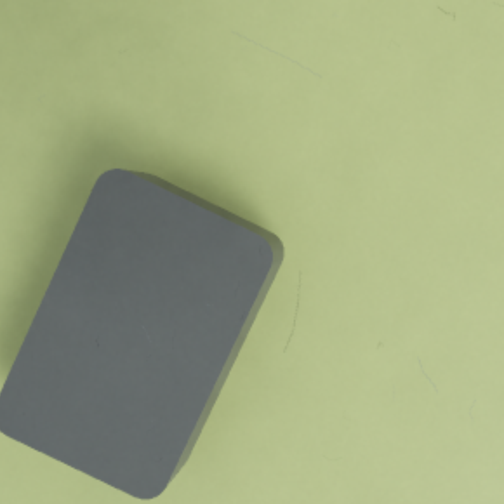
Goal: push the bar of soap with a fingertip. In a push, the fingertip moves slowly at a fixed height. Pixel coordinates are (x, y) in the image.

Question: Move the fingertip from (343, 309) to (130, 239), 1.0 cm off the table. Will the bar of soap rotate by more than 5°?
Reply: Yes
